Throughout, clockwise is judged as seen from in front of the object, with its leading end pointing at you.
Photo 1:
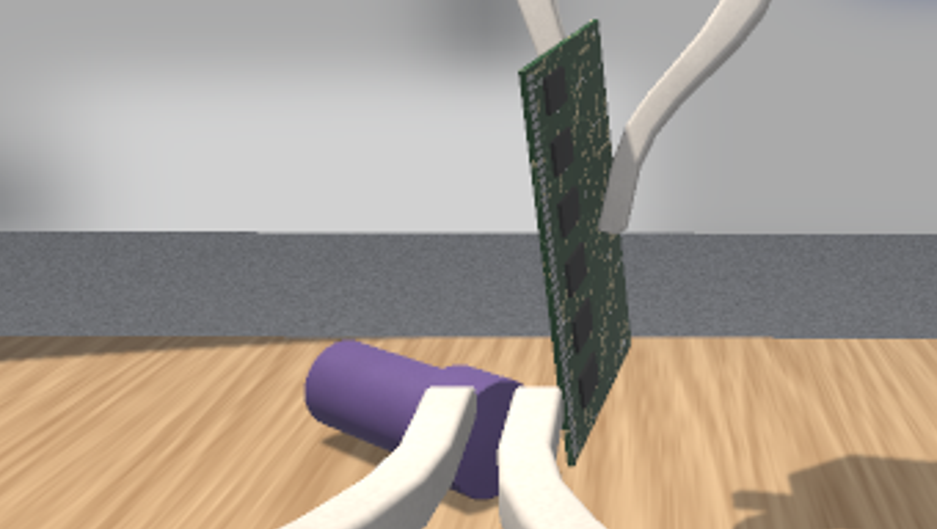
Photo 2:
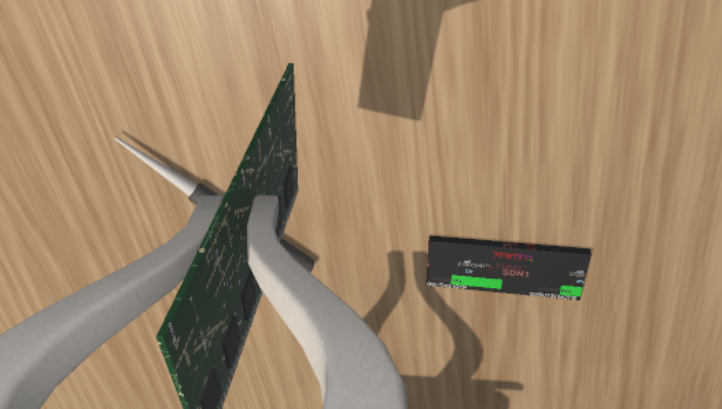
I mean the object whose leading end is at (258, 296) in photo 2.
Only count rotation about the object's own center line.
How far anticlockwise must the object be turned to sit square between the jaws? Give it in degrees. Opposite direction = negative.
-14
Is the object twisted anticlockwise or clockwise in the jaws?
Anticlockwise
